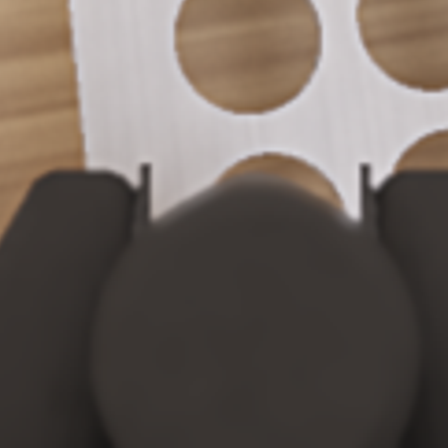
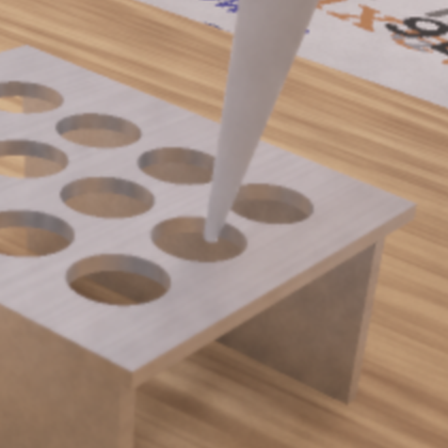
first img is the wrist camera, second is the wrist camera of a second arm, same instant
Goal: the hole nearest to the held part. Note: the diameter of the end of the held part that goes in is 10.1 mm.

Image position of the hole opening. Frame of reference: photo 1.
(274,232)

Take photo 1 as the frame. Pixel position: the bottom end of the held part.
(255,237)

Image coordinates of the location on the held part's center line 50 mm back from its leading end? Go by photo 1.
(255,269)

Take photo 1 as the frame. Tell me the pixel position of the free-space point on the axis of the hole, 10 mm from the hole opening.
(297,231)

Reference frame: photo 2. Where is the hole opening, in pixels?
(199,238)

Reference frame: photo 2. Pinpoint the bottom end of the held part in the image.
(210,238)

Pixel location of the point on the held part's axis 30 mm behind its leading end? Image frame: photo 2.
(266,39)

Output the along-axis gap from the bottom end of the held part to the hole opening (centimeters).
0.1 cm

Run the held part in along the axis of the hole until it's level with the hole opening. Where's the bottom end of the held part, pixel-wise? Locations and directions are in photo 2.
(210,242)

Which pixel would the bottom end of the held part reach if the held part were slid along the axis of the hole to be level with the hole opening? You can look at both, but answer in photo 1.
(254,237)

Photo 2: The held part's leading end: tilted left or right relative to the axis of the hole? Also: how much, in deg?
Left, 10°

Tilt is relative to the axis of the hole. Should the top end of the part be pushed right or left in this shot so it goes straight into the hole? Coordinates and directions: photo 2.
Left.

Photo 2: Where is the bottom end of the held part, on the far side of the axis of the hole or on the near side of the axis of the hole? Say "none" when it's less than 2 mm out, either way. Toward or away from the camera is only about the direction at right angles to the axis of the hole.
none

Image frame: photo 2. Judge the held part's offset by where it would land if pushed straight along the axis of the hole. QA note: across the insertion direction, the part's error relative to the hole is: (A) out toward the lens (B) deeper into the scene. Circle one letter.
A

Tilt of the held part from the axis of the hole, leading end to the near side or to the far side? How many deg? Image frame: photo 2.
Far side, 6°
